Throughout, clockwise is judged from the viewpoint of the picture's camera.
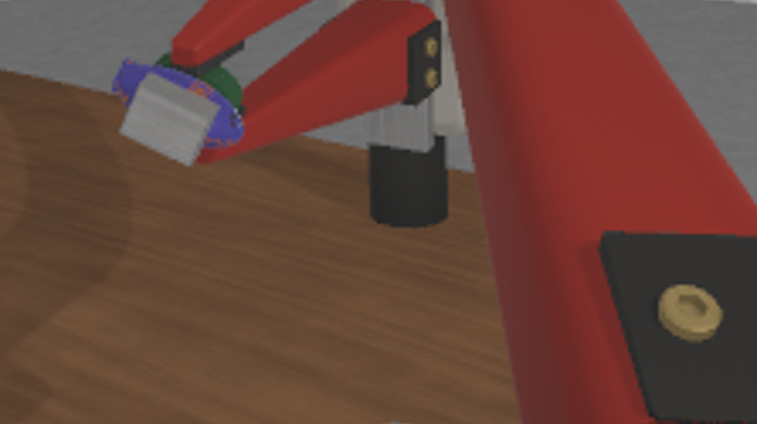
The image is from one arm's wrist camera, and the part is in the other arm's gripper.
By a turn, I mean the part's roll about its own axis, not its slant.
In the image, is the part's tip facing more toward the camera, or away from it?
Toward
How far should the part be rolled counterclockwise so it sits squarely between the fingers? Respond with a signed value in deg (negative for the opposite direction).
24.6
